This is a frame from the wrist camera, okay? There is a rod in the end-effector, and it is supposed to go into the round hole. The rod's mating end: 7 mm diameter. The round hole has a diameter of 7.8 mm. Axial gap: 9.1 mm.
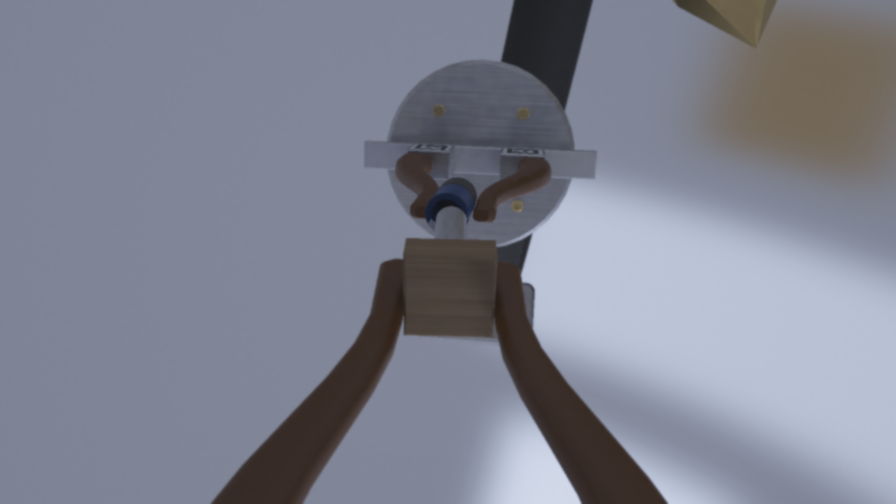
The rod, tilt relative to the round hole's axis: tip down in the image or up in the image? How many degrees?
up, 8.7 deg

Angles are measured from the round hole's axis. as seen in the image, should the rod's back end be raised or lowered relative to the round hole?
it should be raised.

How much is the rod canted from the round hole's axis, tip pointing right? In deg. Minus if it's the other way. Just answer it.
-6.5

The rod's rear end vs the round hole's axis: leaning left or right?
right

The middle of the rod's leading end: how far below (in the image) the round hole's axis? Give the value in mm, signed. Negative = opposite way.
-0.8

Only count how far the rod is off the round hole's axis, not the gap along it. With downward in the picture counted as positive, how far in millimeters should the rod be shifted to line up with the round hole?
+0.8 mm
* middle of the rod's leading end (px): [451, 220]
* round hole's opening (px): [446, 215]
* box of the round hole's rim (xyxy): [431, 199, 462, 230]
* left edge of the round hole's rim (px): [431, 214]
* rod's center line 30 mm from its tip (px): [449, 282]
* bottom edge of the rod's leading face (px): [451, 235]
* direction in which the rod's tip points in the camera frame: [0.02, -0.42, 0.91]
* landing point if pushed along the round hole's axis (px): [455, 212]
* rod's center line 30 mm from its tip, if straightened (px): [431, 258]
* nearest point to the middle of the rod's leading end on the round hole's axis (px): [441, 223]
